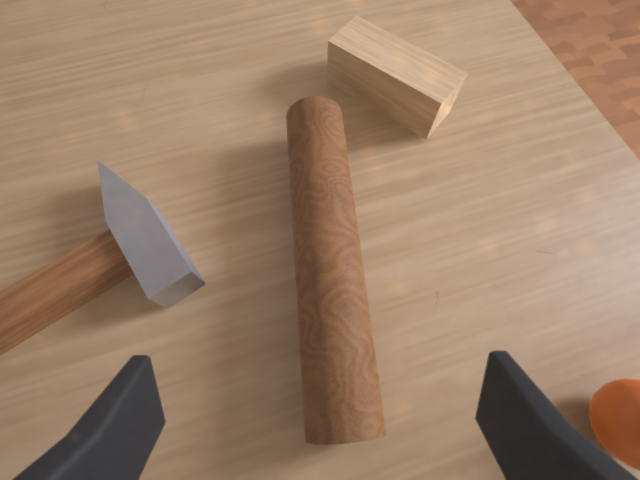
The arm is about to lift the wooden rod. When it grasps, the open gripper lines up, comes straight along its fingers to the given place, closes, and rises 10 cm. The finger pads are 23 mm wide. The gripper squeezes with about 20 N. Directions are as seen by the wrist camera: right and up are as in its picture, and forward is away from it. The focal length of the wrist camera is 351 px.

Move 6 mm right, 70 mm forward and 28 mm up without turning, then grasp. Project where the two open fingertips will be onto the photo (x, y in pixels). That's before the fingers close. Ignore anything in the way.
(242, 262) and (424, 260)

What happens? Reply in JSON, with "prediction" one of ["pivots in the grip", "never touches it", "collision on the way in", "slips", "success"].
{"prediction": "success"}

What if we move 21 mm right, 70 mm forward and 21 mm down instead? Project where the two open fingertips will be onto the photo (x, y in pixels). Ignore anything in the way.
(275, 370) and (456, 368)

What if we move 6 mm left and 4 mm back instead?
(124, 398) and (462, 394)
